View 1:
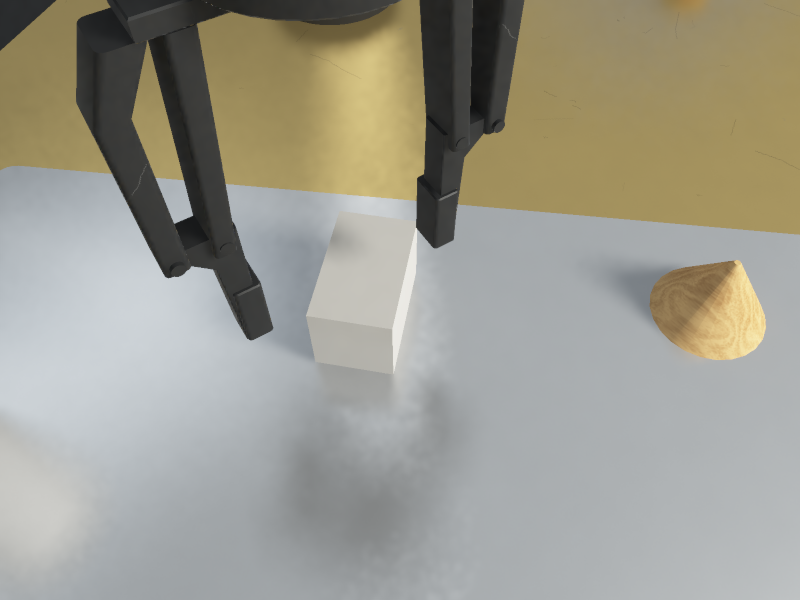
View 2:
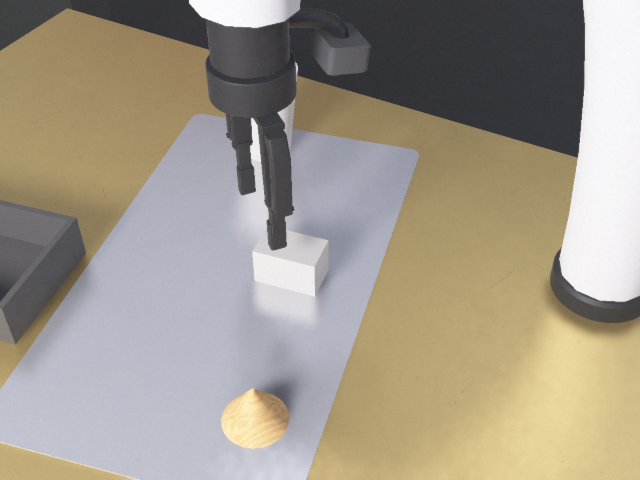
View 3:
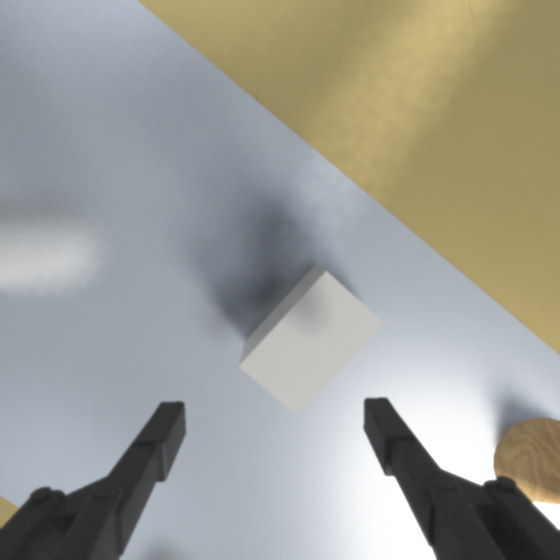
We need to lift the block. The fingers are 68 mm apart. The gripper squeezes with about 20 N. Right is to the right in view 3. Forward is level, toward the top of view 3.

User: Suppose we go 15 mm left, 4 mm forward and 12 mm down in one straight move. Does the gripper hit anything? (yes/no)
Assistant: no
